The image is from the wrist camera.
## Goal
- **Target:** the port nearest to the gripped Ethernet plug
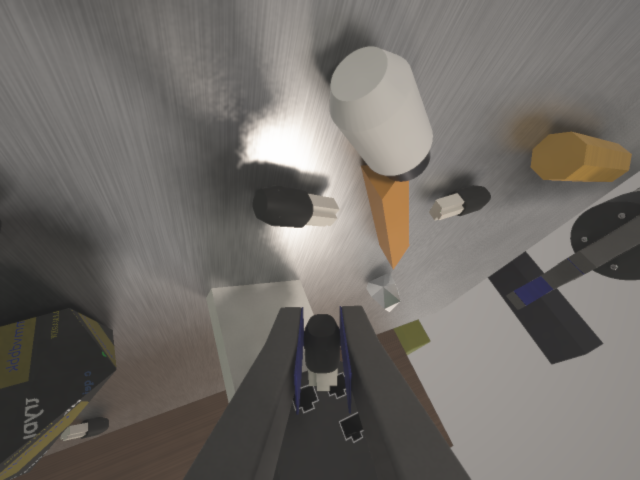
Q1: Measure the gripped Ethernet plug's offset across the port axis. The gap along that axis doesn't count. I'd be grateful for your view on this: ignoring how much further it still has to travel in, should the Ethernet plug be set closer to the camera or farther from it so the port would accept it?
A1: closer

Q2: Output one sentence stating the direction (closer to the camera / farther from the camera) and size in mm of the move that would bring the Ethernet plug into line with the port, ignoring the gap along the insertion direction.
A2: Move it 3.5 mm closer to the camera.

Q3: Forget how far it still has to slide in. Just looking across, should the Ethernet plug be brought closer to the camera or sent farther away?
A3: closer

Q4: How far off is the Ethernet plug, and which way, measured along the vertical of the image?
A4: 2.2 mm toward the top

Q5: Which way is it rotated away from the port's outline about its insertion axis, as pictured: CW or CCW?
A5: CW

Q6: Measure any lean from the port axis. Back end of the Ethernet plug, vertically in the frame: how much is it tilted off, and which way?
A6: 26.6°, up

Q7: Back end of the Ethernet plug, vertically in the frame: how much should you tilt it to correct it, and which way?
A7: 26.6°, down

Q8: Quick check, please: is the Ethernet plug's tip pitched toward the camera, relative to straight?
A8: No

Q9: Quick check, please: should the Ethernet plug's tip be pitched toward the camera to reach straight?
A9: Yes

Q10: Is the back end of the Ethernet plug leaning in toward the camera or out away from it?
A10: toward
